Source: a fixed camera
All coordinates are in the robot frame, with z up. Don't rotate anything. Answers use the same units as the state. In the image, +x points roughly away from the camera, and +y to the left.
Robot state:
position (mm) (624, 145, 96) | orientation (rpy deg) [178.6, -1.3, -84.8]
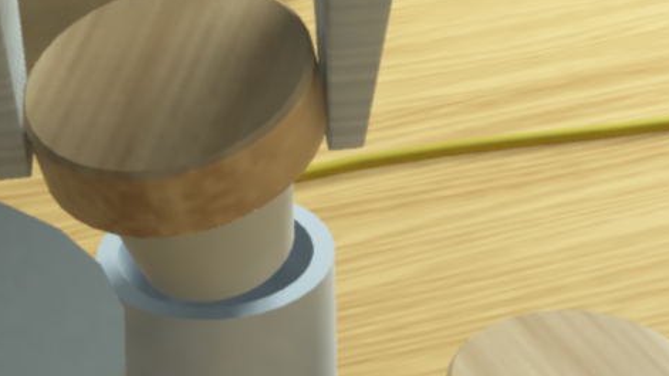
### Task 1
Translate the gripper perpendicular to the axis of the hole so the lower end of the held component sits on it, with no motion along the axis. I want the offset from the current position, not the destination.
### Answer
(5, 1, 0)
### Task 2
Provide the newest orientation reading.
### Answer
[178.6, -1.3, -84.8]
